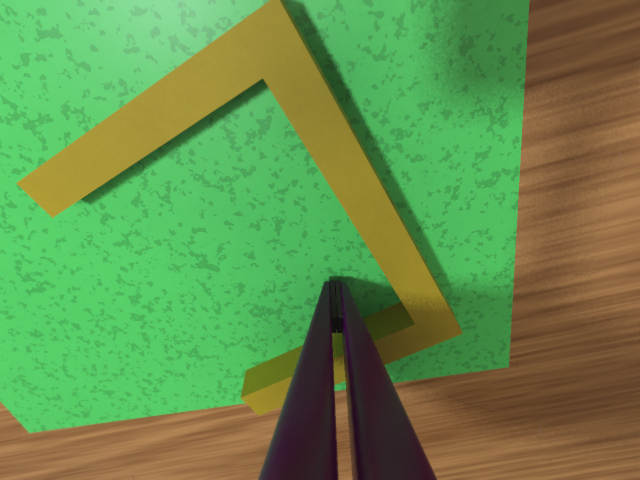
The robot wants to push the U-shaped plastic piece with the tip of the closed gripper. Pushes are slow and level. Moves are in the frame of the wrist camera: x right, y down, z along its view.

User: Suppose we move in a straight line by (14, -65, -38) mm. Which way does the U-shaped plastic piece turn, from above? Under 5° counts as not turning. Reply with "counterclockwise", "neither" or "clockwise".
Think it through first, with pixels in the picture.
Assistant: The push goes from (334, 287) to (378, 120).
In the picture, it goes mostly up.
The center of mass is at (300, 237). Projected to the push's height, it's at (301, 232).
The push's line passes right of the center of mass.
Pushing up, right of the center of mass, turns it counterclockwise.
Answer: counterclockwise
